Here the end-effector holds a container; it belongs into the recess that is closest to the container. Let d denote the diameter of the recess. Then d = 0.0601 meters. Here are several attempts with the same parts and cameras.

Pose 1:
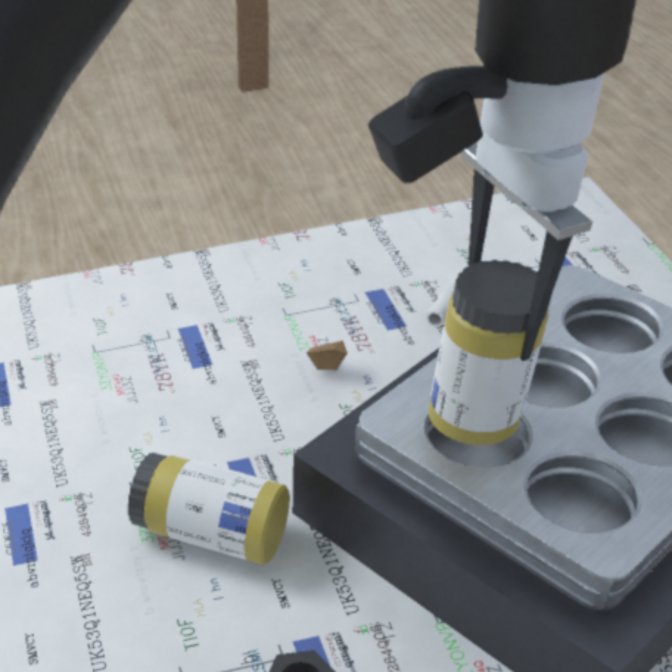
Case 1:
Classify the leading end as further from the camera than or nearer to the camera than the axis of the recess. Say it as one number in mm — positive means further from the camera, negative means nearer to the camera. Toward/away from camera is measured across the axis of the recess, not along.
1
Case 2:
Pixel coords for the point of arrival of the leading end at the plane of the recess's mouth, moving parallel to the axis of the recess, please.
(470, 427)
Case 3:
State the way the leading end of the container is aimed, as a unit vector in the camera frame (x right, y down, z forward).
[0.03, 0.70, 0.72]

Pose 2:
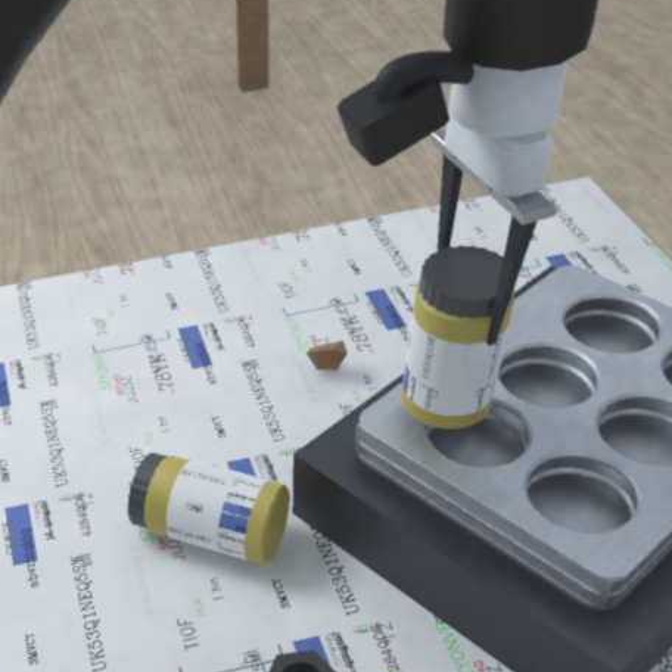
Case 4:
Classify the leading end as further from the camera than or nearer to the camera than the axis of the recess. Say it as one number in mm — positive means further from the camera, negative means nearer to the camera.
10
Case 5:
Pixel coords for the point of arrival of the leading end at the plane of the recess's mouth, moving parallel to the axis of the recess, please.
(442, 414)
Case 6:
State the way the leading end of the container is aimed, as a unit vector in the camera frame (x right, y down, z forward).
[0.05, 0.69, 0.72]

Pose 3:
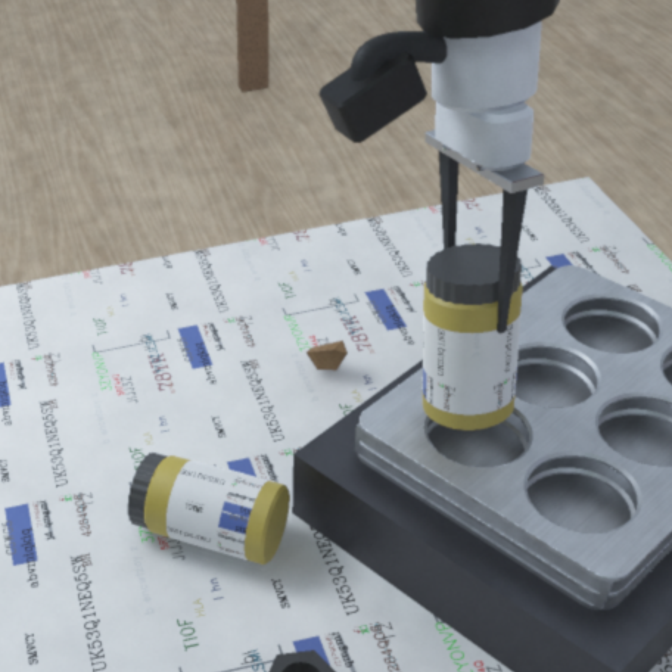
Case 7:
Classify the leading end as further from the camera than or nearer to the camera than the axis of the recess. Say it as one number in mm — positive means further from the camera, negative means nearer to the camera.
6
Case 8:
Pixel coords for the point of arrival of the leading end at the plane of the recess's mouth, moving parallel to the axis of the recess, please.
(465, 421)
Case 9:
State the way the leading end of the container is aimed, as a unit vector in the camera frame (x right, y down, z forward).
[0.14, 0.79, 0.60]

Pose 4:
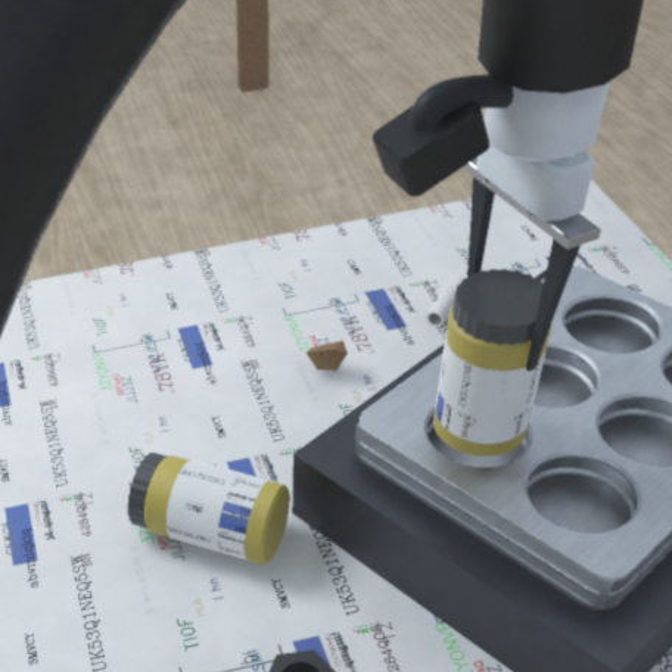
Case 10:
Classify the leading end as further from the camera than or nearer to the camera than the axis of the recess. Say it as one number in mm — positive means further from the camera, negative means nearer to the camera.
-9
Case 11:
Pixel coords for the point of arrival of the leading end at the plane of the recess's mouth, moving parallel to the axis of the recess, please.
(476, 440)
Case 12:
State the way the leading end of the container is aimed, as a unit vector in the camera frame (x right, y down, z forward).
[0.07, 0.69, 0.72]

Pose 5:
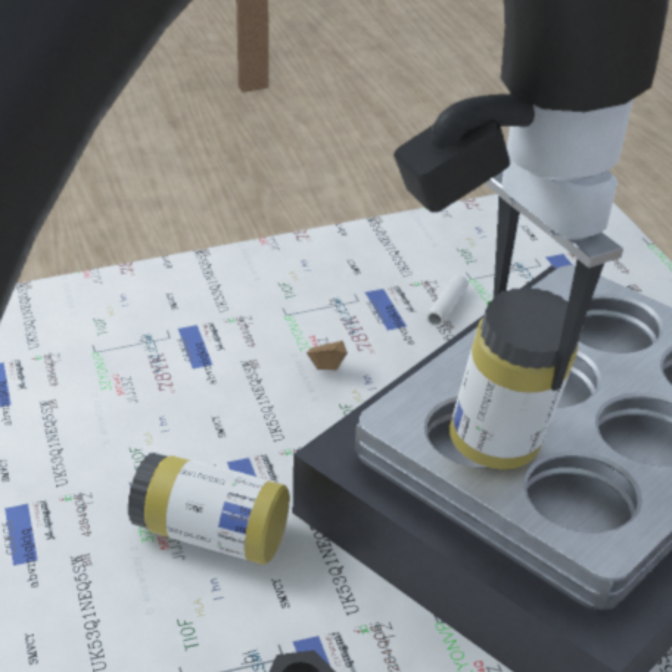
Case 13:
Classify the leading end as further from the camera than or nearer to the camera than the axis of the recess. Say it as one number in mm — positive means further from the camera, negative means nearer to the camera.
-6
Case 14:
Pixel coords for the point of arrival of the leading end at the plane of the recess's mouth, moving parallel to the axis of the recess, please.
(494, 440)
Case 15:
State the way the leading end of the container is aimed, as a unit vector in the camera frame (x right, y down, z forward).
[0.02, 0.63, 0.78]

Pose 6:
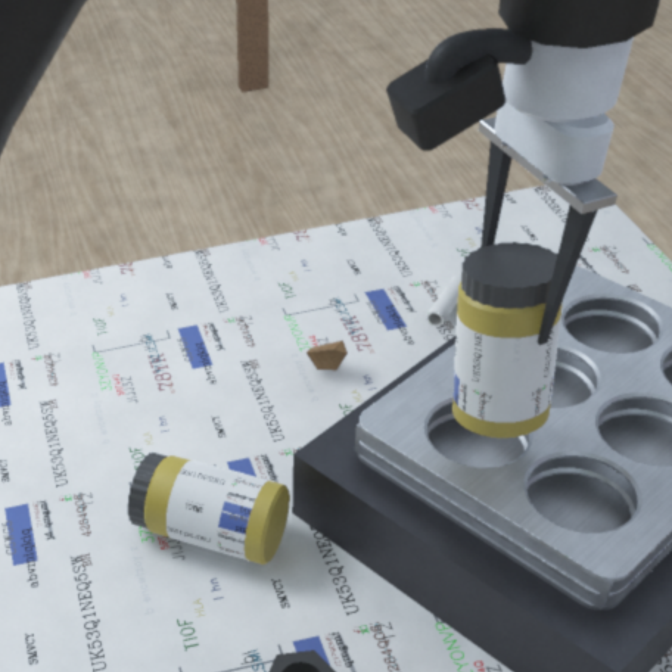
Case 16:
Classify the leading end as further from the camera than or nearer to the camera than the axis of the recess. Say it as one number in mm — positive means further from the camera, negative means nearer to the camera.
-13
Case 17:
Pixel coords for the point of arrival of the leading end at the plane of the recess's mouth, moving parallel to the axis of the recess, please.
(492, 448)
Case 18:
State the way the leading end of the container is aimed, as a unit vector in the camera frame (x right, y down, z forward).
[0.13, 0.78, 0.61]
